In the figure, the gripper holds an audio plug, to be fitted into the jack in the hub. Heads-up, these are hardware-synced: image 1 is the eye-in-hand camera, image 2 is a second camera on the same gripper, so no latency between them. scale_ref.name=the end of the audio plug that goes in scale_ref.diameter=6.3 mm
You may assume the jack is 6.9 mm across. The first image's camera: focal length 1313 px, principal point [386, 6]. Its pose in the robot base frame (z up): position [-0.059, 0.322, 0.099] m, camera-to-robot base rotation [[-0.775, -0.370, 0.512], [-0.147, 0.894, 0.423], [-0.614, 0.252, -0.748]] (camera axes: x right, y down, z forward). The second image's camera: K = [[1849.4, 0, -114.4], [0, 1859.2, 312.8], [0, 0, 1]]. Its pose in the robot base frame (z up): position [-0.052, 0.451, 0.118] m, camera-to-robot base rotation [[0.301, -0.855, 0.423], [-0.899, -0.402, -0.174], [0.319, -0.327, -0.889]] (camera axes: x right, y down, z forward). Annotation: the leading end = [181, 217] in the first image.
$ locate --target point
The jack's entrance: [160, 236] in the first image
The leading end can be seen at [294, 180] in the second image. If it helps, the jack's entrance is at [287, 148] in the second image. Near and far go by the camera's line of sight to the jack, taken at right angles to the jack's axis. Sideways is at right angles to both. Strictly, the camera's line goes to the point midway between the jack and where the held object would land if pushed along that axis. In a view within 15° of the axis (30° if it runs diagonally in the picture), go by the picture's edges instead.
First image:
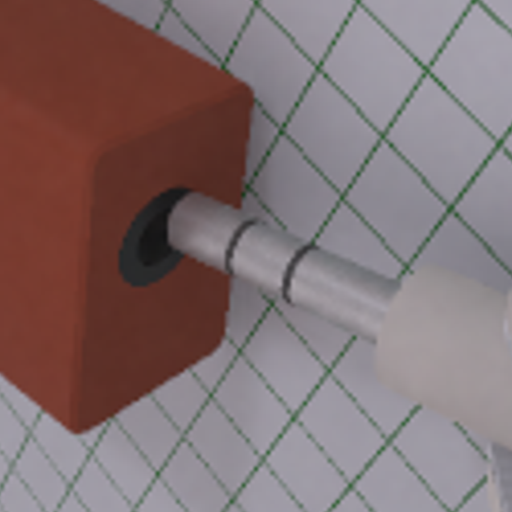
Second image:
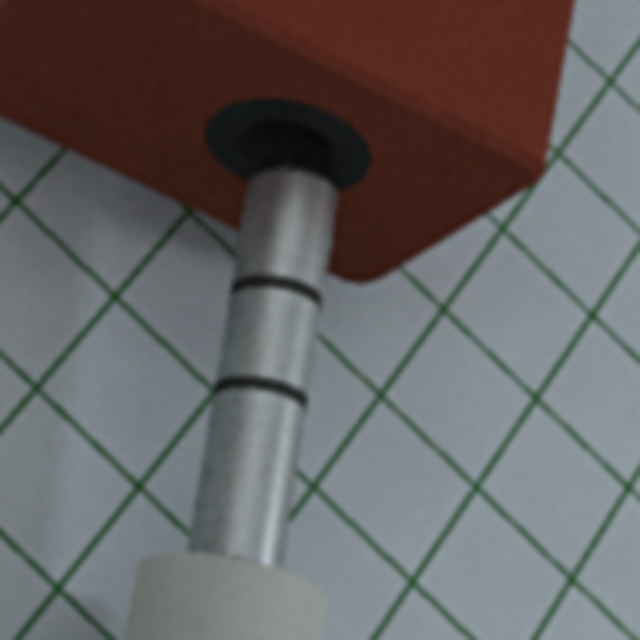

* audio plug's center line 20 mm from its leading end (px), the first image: [329, 286]
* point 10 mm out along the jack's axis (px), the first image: [227, 281]
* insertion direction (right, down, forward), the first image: [-0.78, -0.37, 0.51]
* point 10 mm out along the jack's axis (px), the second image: [256, 267]
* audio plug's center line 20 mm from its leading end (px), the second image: [253, 441]
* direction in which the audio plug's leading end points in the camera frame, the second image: [0.22, -0.91, 0.36]
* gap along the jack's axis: 0.8 mm
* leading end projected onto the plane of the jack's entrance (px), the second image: [296, 171]
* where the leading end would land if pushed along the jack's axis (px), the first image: [176, 214]
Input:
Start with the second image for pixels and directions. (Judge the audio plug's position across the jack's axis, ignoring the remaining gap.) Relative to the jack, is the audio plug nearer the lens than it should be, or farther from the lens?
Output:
Farther
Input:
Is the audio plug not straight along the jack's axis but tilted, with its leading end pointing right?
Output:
no
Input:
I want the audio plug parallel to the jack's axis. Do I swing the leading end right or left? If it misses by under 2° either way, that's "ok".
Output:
right
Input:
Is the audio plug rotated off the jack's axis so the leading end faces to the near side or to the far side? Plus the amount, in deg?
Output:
5° to the near side
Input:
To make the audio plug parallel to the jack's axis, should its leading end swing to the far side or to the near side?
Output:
far side
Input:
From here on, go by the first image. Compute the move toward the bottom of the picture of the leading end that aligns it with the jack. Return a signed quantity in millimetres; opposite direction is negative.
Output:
2.8
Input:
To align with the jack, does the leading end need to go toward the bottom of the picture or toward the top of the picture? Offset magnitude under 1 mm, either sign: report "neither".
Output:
down
